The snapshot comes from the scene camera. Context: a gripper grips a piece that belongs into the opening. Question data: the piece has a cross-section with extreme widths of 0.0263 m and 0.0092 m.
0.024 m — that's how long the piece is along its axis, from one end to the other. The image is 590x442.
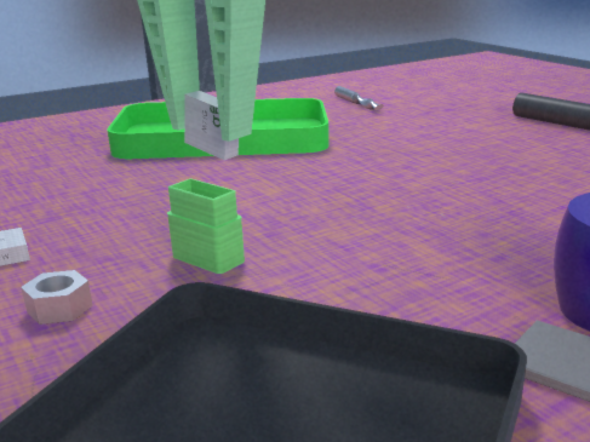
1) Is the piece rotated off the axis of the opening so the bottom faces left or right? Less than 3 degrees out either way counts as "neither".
left
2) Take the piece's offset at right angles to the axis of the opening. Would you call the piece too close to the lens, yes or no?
Yes
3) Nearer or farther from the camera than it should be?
nearer
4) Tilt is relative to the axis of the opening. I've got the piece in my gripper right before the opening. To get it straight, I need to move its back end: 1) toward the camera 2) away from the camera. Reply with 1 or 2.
2
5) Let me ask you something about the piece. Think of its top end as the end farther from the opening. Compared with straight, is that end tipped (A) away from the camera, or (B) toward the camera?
B
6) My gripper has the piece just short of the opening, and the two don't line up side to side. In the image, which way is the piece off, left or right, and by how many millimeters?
Right, 6.6 mm
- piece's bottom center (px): (211, 148)
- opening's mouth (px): (201, 188)
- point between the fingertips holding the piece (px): (211, 131)
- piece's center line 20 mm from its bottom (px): (212, 108)
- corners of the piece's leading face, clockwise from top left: (184, 142), (198, 138), (238, 155), (224, 160)
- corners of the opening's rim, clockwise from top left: (170, 186), (190, 179), (233, 190), (213, 198)
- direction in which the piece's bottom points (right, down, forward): [-0.11, 0.83, 0.54]
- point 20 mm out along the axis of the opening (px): (197, 150)
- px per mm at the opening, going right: 2.0
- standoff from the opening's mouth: 24.7 mm
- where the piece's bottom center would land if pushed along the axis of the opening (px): (215, 197)
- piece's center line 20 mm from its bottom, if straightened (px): (207, 107)
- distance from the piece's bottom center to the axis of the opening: 16.3 mm
